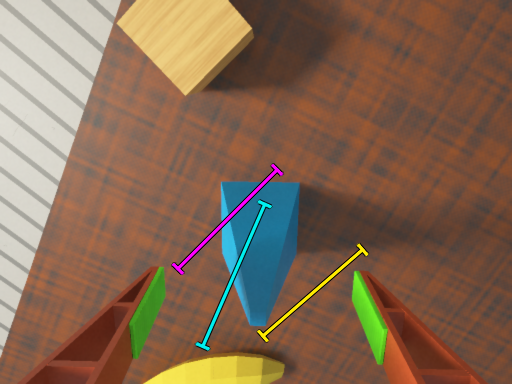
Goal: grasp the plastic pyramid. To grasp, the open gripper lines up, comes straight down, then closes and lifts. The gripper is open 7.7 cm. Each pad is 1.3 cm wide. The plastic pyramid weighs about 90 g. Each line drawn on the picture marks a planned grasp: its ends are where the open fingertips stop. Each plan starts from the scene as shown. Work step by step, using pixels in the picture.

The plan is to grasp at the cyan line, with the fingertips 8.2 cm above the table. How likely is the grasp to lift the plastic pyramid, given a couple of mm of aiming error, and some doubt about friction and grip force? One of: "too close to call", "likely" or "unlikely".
Open fingertips: [202, 346] and [264, 204]
Way in: clear.
The fingers overlap it by 1.8 cm from their tips.
They only catch its edge, so the first finger pushes it aside.
Answer: unlikely

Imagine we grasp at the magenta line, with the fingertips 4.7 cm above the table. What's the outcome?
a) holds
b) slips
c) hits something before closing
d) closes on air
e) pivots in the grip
Open fingertips: [177, 268] and [277, 169]
Way in: clear.
The fingers overlap it by 1.1 cm from their tips.
They meet a corner or a slope.
That's too steep for friction to hold.
Answer: b
